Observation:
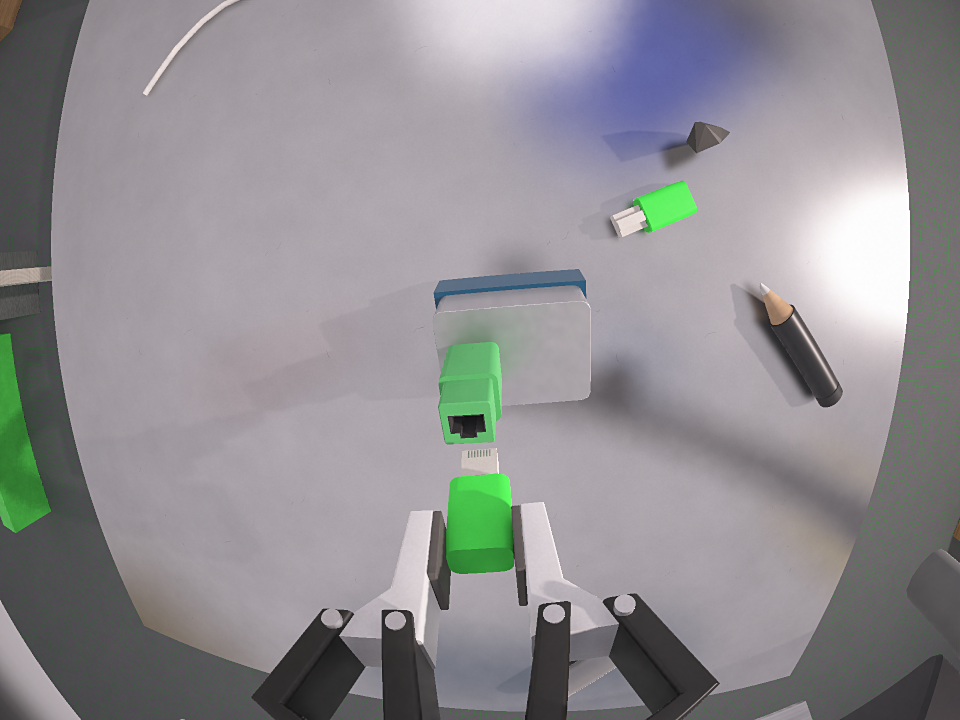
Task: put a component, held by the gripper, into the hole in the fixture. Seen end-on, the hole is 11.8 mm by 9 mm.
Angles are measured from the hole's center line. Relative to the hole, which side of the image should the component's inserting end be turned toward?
Right
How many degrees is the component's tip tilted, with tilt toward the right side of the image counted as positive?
-3.2°
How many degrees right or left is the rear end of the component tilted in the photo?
3.2° right.
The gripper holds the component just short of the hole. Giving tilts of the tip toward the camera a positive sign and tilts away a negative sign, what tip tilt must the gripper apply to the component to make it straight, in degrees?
-1.9°
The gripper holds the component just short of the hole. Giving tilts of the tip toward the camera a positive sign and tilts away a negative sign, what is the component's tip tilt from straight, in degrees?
+1.9°
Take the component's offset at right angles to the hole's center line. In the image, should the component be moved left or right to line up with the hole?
Left
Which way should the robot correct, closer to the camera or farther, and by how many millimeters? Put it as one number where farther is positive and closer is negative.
-6 mm
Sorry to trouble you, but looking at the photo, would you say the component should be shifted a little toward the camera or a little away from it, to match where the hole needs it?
toward
